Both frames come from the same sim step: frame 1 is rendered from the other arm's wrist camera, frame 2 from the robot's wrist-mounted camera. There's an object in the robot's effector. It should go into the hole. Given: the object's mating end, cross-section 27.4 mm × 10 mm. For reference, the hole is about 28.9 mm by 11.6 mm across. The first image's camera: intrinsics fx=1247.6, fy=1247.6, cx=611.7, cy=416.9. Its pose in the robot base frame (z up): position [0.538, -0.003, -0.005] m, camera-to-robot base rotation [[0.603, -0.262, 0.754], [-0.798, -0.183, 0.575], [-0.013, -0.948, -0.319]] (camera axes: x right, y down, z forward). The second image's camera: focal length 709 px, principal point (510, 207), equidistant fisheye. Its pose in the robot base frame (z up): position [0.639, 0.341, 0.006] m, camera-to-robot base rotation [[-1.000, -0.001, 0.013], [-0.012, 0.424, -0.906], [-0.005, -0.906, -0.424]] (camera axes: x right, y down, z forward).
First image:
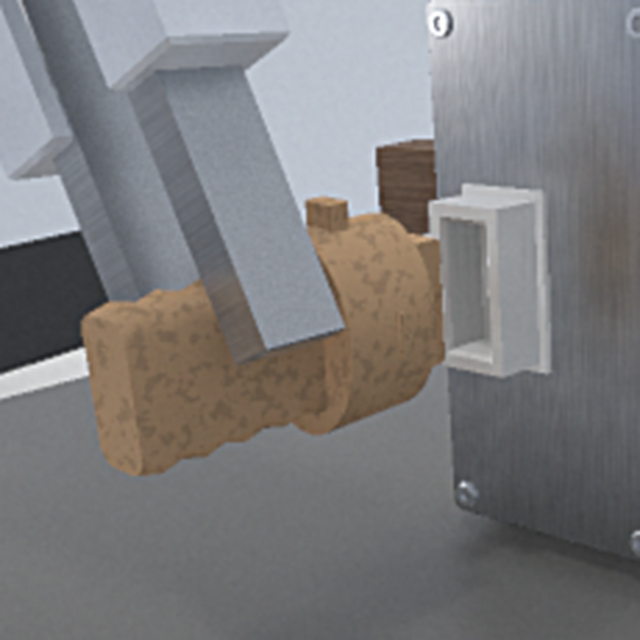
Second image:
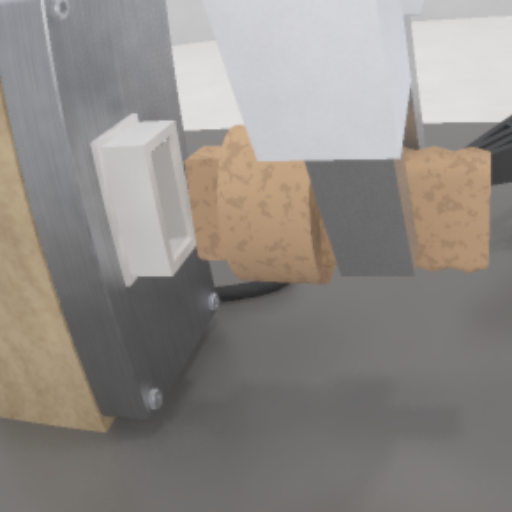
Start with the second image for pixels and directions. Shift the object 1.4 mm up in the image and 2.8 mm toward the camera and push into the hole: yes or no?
No. That move goes the wrong way. Roll the object 2.7 deg counterclockwise, as seen from its rear end. Move the object 1.4 mm up in the image and 2.8 mm away from the camera. Then push it straight in.

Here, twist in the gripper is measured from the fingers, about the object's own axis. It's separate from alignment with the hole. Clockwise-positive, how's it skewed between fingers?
+28.0°
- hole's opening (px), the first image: (465, 289)
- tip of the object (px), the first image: (426, 296)
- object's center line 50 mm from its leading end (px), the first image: (235, 357)
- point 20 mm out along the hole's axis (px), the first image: (400, 308)
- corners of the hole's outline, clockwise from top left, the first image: (442, 221), (482, 226), (488, 357), (449, 350)
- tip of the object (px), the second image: (198, 202)
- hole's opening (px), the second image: (172, 197)
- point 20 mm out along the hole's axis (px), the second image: (240, 196)
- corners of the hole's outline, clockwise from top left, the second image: (153, 154), (171, 138), (190, 236), (174, 256)
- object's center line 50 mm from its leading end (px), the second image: (385, 208)
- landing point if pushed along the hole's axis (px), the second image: (167, 203)
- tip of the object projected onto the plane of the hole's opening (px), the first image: (455, 288)

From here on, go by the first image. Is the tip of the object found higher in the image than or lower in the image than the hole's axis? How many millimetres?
higher, 0.8 mm
